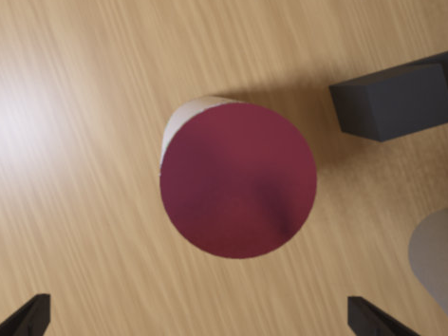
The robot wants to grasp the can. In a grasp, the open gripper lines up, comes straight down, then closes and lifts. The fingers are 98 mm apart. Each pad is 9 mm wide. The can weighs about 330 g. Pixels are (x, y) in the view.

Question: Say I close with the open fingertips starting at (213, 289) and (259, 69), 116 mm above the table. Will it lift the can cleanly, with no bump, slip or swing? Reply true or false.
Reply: true
